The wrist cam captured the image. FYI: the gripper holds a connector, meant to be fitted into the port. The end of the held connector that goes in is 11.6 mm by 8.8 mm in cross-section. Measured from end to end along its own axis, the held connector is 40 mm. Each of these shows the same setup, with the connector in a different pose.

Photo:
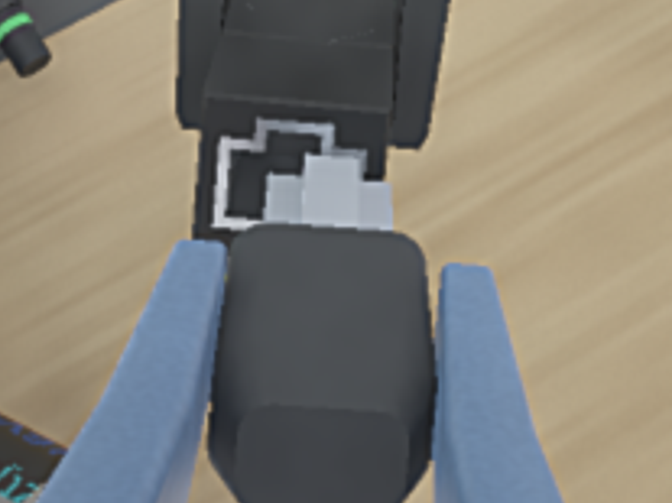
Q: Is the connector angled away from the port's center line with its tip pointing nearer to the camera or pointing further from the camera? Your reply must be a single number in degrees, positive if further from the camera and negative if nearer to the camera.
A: 0

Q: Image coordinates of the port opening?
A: (289, 188)

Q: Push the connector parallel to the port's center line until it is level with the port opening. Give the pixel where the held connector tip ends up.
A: (327, 208)

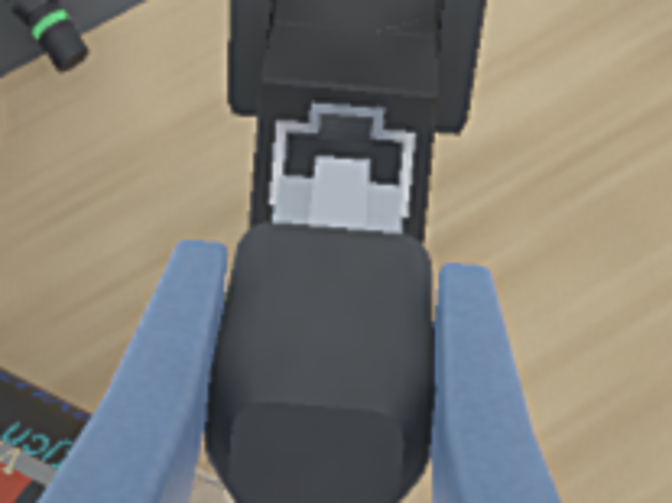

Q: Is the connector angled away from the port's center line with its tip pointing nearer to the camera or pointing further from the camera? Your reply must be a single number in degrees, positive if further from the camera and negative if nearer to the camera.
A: 0

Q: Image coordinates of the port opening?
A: (342, 168)

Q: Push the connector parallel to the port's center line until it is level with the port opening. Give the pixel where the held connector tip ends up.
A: (342, 168)

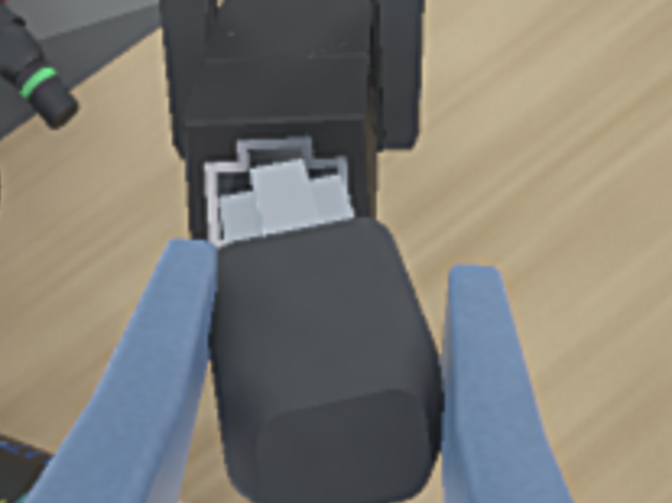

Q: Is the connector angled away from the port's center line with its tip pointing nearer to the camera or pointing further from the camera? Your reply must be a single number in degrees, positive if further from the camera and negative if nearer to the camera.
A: 3

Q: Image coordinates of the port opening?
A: (278, 203)

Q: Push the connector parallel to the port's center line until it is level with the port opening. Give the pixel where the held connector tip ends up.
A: (287, 190)

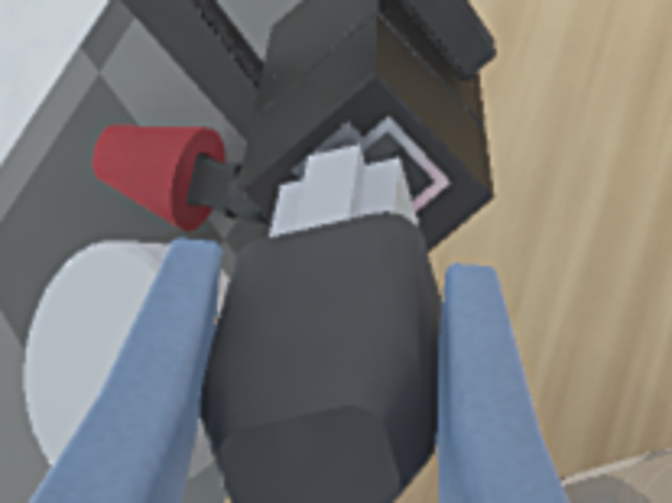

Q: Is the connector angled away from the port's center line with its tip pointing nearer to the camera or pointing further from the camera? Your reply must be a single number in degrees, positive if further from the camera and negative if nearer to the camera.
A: -2

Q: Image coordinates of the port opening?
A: (365, 194)

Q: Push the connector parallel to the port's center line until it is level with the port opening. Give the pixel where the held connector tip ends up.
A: (350, 188)

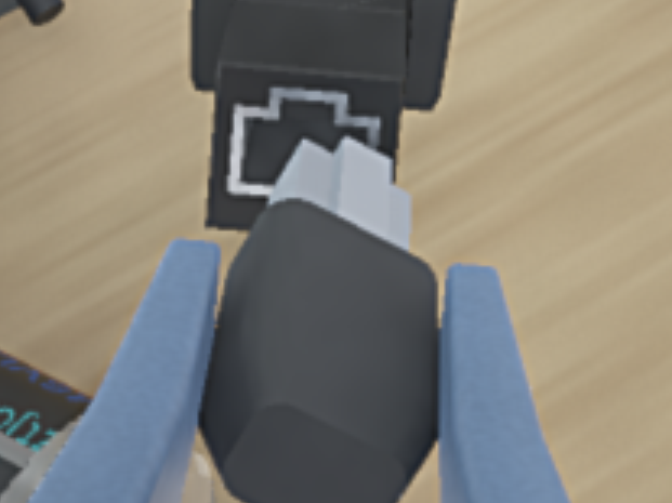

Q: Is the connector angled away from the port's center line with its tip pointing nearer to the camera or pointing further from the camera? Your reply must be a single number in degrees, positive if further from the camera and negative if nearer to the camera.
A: -2

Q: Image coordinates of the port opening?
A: (303, 155)

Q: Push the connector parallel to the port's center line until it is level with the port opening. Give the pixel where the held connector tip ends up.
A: (341, 182)

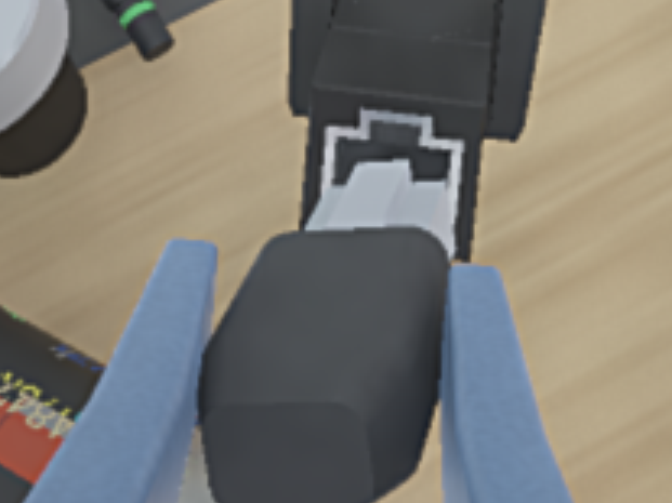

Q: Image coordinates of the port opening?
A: (391, 174)

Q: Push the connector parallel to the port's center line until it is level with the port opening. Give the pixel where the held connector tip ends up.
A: (401, 160)

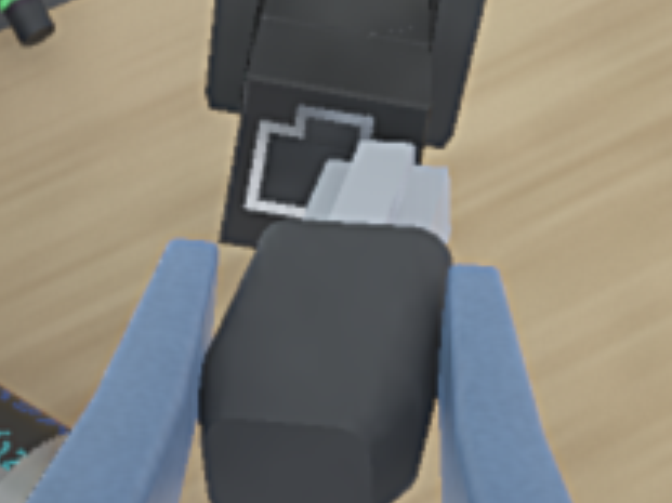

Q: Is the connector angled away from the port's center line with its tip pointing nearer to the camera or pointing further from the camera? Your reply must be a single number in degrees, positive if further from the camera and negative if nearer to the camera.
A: -6

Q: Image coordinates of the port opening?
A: (324, 176)

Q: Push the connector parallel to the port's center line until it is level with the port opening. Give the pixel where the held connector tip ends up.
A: (389, 185)

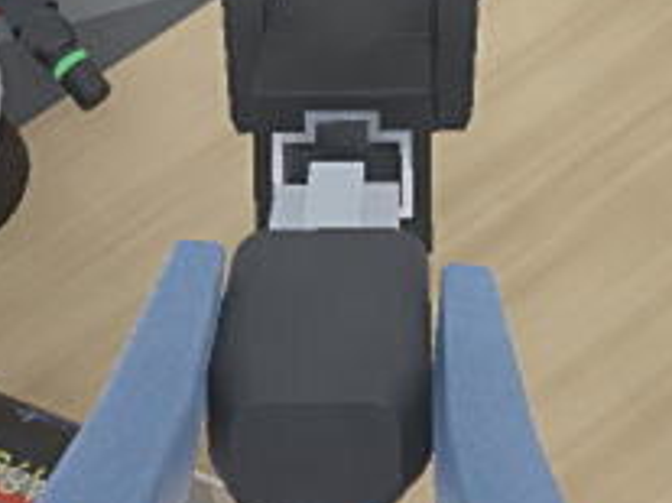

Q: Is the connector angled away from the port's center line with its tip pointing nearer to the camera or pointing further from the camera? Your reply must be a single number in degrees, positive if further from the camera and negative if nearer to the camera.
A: 0

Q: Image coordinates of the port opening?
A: (342, 174)

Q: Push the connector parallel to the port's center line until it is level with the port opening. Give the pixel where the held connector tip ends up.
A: (342, 175)
